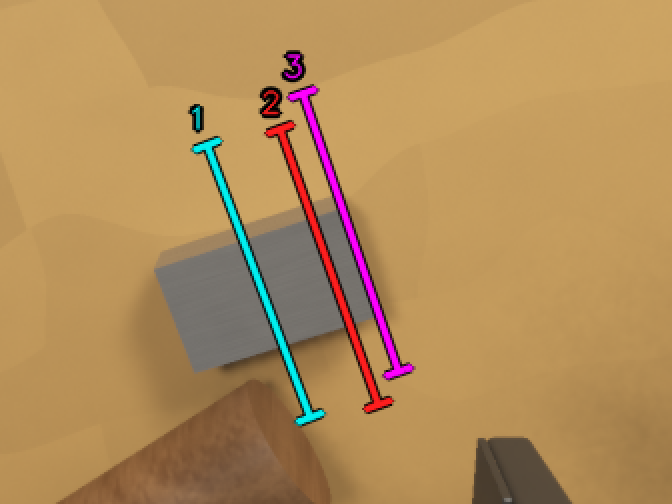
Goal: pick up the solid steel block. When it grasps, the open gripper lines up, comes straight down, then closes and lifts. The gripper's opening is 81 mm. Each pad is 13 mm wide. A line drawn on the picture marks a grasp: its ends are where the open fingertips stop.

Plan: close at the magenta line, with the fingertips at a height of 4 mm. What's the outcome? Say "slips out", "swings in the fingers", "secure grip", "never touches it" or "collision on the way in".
secure grip
